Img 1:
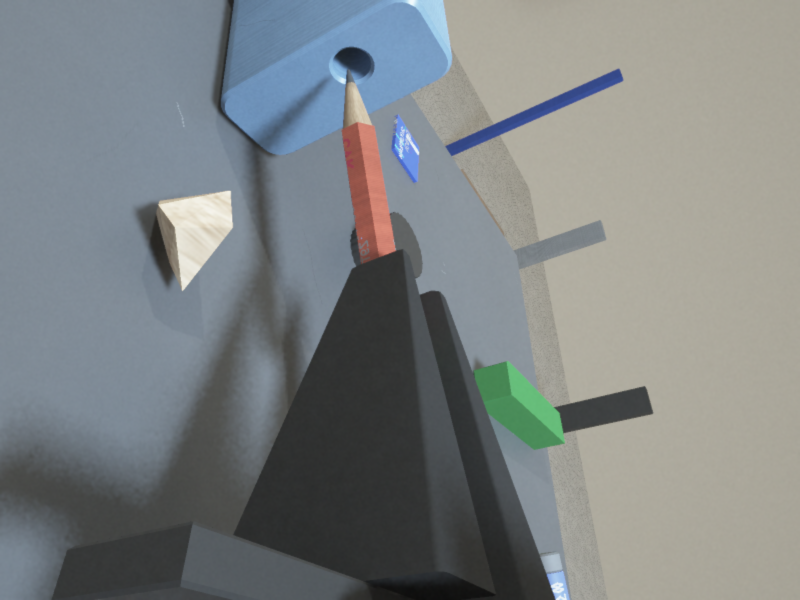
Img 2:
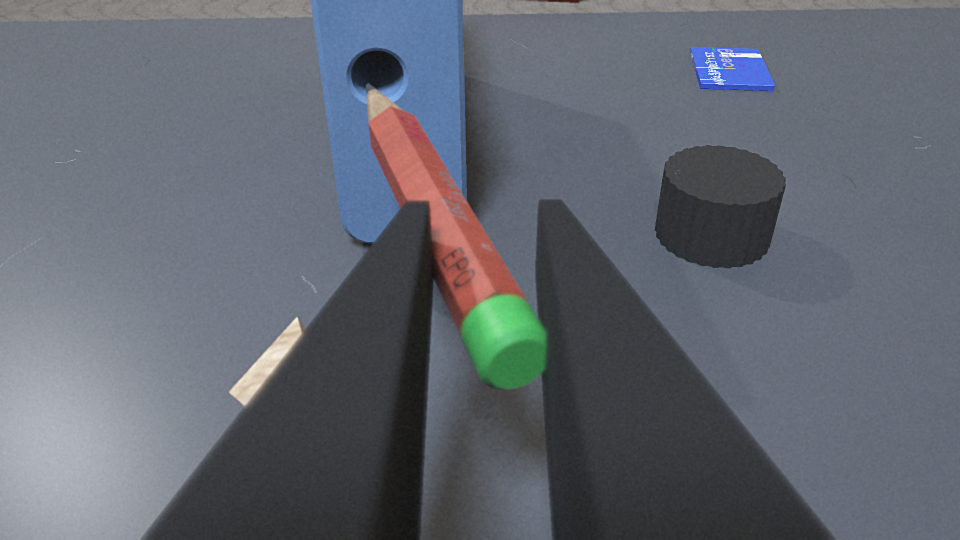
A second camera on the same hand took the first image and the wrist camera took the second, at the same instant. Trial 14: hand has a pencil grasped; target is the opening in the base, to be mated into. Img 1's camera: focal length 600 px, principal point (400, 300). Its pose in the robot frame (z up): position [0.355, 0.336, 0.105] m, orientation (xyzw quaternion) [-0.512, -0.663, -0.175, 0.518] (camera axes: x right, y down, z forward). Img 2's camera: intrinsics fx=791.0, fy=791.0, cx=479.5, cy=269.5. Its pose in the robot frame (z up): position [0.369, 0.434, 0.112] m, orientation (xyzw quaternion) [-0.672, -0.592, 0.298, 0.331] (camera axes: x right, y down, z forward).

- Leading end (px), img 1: (348, 70)
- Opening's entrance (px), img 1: (351, 66)
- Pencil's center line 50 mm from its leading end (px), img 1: (373, 230)
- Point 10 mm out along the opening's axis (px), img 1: (352, 90)
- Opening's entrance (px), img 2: (377, 77)
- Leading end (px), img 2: (368, 85)
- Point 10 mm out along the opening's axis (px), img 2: (378, 97)
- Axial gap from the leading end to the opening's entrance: 4 mm
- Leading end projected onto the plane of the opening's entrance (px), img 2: (368, 78)
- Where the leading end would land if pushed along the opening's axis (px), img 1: (348, 61)
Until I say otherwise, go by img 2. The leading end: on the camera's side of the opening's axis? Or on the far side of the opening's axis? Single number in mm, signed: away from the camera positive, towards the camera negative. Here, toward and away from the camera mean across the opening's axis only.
0
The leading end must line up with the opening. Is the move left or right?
Right
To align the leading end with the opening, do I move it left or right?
Right
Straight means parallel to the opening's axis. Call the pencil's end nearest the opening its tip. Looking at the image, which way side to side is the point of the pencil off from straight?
Left
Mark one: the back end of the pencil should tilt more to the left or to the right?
left
